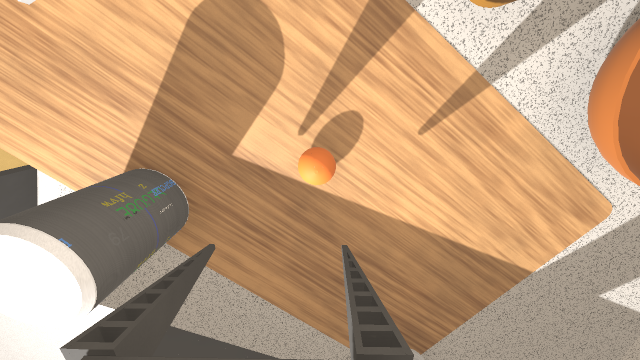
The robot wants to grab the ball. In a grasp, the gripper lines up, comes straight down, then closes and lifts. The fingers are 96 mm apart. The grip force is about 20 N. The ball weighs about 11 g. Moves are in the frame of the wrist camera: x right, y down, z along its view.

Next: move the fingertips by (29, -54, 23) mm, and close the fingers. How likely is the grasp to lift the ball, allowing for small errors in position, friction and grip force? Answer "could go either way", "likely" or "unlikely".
could go either way

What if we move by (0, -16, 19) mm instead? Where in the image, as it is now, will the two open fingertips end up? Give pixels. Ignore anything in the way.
(225, 220) and (339, 220)

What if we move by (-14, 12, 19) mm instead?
(208, 253) and (322, 254)

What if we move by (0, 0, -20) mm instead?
(202, 254) and (344, 255)

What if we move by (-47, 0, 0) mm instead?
(153, 246) and (279, 247)

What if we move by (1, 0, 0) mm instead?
(216, 246) and (343, 247)

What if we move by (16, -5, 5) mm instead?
(237, 237) and (361, 238)

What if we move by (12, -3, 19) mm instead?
(239, 236) and (353, 237)
